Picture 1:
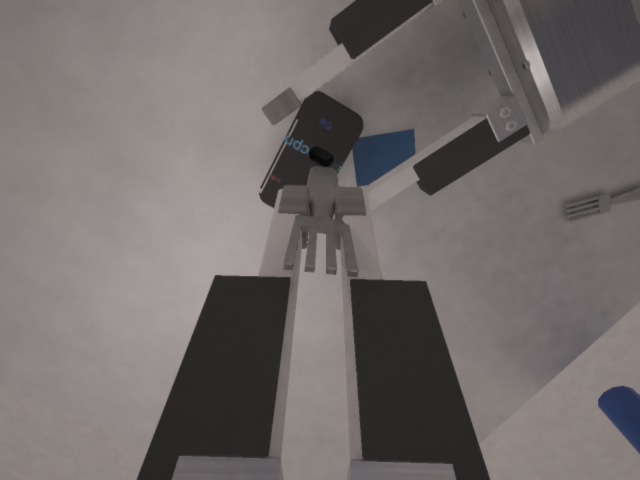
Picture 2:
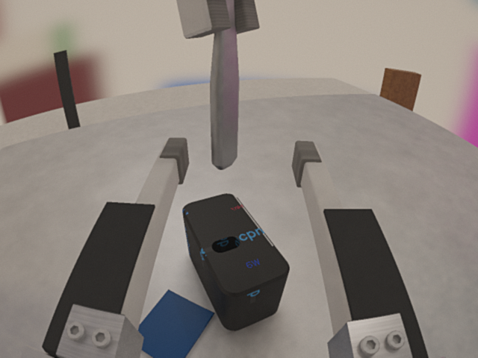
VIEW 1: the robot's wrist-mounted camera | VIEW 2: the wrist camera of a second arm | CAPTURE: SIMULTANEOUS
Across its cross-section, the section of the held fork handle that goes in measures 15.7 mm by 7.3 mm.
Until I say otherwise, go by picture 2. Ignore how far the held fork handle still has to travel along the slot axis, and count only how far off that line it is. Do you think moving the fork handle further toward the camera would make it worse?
Yes
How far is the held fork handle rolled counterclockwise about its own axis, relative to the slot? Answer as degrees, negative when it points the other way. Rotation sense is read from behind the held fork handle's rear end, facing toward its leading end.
23
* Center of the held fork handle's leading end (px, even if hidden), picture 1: x=323, y=171
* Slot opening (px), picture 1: x=321, y=157
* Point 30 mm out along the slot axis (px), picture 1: x=320, y=163
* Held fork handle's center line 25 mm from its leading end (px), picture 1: x=323, y=181
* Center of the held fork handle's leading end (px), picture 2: x=224, y=165
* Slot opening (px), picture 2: x=226, y=244
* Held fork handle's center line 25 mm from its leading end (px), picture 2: x=224, y=120
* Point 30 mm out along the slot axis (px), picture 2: x=225, y=211
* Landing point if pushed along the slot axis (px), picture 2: x=225, y=246
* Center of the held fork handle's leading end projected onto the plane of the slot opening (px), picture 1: x=323, y=155
